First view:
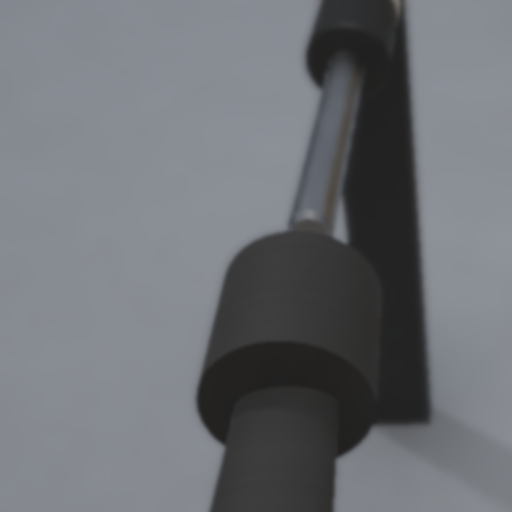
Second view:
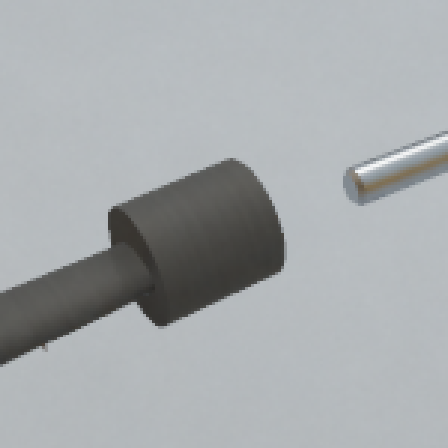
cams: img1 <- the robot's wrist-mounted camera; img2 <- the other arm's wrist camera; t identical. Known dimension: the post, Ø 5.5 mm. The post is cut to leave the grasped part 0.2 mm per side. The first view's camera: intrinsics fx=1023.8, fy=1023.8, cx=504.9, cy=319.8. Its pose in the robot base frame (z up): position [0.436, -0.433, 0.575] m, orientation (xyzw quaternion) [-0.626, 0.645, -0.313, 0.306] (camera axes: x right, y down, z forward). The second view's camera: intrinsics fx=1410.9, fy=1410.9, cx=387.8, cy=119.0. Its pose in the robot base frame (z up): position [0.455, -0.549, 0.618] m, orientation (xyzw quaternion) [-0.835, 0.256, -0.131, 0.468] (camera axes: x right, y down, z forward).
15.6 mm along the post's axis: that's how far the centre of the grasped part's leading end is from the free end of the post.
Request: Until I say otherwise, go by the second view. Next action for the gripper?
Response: Swing the grasped part's rear end 3° toward the top of the picture, pivoting on its leading end. Shift the grasped part 0.0013 m toward the bottom of the picture and 0.0031 m to the far side. Then guide it straight on.

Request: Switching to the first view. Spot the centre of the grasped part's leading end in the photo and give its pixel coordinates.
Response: (303, 292)

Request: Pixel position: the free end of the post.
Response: (309, 233)

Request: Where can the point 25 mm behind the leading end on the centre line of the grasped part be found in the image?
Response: (276, 478)

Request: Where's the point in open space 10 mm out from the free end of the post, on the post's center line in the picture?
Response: (298, 284)

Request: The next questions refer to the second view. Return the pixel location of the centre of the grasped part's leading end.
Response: (253, 215)

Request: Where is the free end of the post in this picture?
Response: (350, 188)

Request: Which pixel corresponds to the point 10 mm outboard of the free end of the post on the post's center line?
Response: (286, 213)

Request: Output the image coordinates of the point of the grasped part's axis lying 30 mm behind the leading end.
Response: (35, 312)

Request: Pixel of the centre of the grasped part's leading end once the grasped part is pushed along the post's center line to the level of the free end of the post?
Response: (356, 176)

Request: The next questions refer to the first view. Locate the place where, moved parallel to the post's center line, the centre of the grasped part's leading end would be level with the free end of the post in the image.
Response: (320, 211)

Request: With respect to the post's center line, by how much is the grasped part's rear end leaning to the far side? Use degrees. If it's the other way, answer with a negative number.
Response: 2

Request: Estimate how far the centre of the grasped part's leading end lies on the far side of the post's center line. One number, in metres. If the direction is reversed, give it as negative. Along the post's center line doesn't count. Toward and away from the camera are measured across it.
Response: -0.0033

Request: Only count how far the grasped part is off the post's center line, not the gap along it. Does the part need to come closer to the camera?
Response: No.
